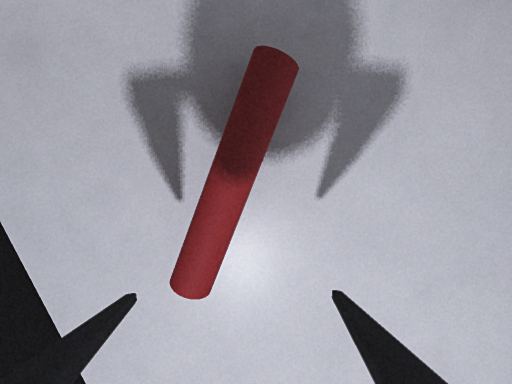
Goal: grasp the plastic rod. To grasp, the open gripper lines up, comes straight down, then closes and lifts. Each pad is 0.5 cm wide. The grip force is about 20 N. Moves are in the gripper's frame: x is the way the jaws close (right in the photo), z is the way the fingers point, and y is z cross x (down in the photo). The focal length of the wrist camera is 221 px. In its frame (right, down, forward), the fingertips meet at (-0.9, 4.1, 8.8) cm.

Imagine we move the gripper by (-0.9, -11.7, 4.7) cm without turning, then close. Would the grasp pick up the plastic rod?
No.

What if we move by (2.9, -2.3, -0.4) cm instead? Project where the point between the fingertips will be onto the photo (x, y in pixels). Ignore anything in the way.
(310, 244)

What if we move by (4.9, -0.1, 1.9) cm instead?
(339, 268)

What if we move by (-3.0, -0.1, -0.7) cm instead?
(149, 305)
